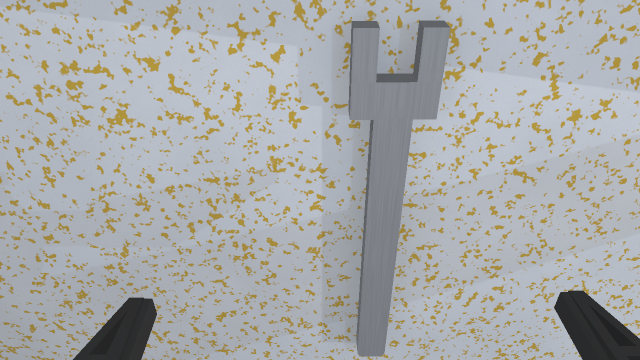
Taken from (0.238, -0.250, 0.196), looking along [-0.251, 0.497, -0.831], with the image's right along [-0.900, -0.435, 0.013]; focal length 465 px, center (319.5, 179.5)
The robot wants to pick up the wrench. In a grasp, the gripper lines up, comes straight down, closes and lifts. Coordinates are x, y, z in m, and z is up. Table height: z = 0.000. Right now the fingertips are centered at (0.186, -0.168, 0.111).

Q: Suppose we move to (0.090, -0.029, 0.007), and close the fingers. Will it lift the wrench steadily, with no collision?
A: No

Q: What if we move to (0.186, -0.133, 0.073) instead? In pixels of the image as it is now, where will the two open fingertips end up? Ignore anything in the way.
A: (160, 282) and (448, 278)

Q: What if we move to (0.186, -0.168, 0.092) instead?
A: (172, 257) and (529, 251)

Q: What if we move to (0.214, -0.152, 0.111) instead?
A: (40, 311) and (439, 305)

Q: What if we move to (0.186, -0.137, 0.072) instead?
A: (163, 274) and (455, 270)
